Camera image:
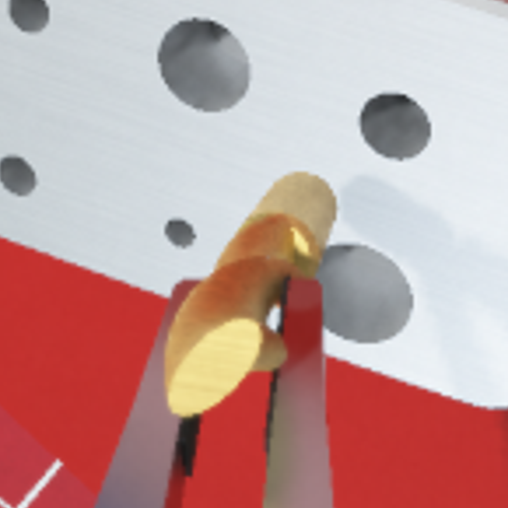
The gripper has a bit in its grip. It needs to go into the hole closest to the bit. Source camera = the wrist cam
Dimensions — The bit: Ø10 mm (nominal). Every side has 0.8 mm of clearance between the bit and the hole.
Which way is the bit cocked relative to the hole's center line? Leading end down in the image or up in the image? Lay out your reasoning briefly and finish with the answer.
Leading end at (301, 206)
50 mm back along its center line: (260, 281)
If it were straight, that would be at (146, 419)
The difference has a component of 134.1 px up in the image
At about 7.93 px/mm, that's 134.1 / 7.93 = 16.9 mm
Its tail end leans asin(16.9 / 50) = 20° that way, so its leading end points down in the image
Final answer: Down
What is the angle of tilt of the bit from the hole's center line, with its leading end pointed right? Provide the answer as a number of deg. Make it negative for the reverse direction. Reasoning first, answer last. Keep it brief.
Leading end at (301, 206)
50 mm back along its center line: (260, 281)
If it were straight, that would be at (146, 419)
The difference has a component of 112.1 px right
At about 8.89 px/mm, that's 112.1 / 8.89 = 12.6 mm
Its tail end leans asin(12.6 / 50) = 15° that way, so its leading end points left
Final answer: -15
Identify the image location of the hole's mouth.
(394, 126)
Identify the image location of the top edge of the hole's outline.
(394, 92)
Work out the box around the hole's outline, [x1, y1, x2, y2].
[359, 92, 430, 160]
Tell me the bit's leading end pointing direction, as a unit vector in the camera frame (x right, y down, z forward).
[0.00, -0.17, 0.99]
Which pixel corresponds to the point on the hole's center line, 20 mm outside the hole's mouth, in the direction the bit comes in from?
(355, 184)
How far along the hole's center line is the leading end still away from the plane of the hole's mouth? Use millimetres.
29.5 mm
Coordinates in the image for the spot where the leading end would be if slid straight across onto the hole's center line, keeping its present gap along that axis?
(334, 215)
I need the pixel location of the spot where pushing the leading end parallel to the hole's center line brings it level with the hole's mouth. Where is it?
(365, 119)
